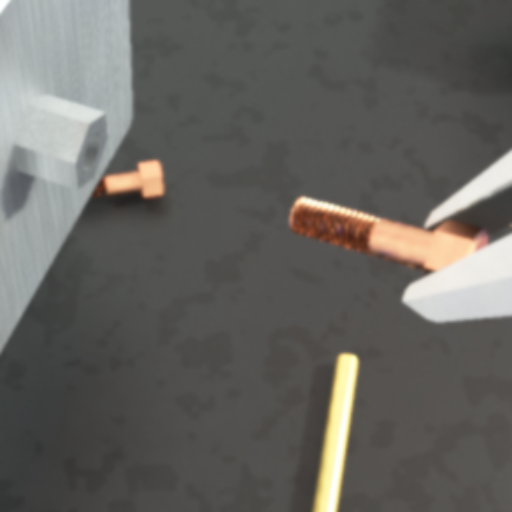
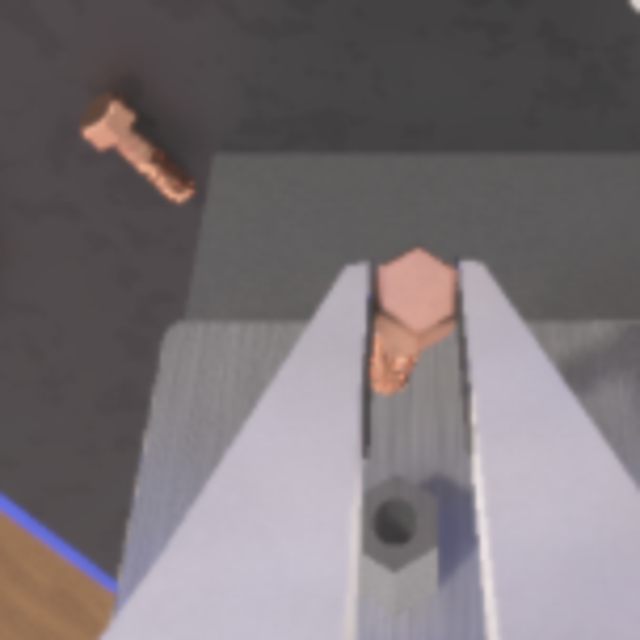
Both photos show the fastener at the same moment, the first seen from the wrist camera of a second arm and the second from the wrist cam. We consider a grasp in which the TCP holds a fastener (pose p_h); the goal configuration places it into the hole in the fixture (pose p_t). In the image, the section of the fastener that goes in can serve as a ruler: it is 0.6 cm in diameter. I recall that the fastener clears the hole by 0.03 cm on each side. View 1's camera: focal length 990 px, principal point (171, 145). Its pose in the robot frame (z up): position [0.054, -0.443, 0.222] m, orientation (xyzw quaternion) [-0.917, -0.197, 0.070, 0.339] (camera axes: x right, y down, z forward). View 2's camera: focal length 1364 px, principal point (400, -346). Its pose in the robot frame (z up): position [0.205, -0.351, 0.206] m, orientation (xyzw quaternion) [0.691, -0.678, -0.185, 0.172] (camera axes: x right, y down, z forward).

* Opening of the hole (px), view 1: (92, 151)
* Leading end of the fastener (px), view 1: (298, 215)
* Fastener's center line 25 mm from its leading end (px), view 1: (450, 257)
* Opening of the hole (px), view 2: (395, 522)
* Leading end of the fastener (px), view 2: (387, 370)
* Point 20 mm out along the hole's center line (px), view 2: (391, 440)
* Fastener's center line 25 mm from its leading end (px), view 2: (414, 301)
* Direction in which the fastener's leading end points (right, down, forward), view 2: [-0.13, 0.70, 0.71]
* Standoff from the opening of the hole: 36 mm
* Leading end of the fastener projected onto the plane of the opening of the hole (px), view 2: (395, 523)
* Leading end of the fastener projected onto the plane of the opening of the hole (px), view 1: (91, 150)
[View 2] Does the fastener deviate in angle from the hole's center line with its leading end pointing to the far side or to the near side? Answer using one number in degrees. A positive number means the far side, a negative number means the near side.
+17
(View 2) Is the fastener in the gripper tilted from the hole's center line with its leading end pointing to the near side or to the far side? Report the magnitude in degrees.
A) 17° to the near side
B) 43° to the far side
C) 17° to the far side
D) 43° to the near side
C
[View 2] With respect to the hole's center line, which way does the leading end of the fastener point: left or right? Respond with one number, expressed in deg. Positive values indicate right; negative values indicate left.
-8
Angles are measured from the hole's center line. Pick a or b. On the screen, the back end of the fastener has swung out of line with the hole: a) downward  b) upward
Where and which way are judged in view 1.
b
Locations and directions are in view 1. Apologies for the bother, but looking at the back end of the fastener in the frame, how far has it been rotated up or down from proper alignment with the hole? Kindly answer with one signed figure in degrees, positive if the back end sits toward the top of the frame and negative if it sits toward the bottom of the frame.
+2°
